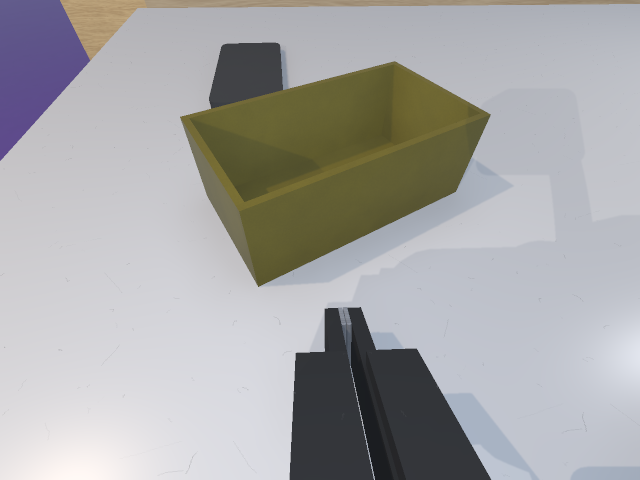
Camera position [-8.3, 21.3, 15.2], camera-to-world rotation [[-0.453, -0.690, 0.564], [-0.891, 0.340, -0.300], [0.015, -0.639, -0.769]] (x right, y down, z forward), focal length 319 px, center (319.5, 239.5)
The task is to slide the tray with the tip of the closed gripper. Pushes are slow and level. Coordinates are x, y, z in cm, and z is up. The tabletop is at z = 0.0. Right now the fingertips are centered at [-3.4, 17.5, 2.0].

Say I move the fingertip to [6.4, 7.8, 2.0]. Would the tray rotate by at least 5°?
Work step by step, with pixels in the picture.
The push goes from [342, 327] to [393, 151].
In the picture, it goes mostly up.
The center of mass is at [335, 167]. Projected to the push's height, it's at [334, 171].
The push's line passes right of the center of mass.
Pushing up, right of the center of mass, turns it counterclockwise.
Answer: Yes

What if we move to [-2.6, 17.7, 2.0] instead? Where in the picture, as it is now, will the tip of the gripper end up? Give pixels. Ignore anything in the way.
[330, 313]

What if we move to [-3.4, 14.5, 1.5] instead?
[396, 304]
